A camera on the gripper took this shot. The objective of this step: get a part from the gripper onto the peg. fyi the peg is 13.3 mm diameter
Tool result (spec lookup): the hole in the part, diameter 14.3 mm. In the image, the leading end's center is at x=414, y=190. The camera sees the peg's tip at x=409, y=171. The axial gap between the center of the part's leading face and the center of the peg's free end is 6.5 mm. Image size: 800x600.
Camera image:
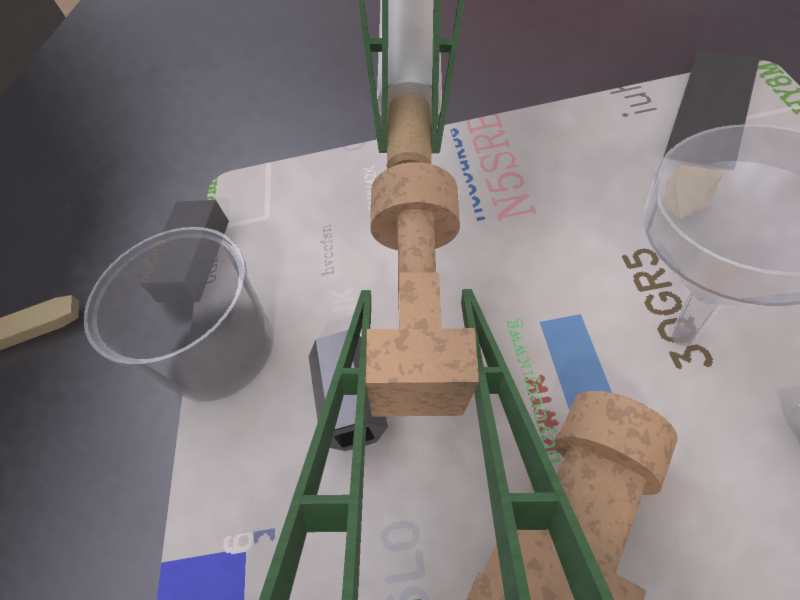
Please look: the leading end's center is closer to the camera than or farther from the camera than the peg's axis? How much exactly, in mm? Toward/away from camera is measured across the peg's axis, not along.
Farther, 1 mm
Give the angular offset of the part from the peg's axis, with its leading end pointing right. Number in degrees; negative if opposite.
-1.2
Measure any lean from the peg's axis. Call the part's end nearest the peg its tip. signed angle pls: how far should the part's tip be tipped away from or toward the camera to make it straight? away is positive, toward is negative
-1.7°
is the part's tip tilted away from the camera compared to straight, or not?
yes
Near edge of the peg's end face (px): x=409, y=159
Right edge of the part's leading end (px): x=457, y=189
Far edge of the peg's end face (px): x=409, y=181
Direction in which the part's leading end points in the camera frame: [-0.01, -0.90, 0.43]
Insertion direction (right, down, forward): [0.01, -0.91, 0.41]
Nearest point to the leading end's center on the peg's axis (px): x=409, y=189
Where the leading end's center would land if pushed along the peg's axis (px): x=414, y=172
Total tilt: 2.1°
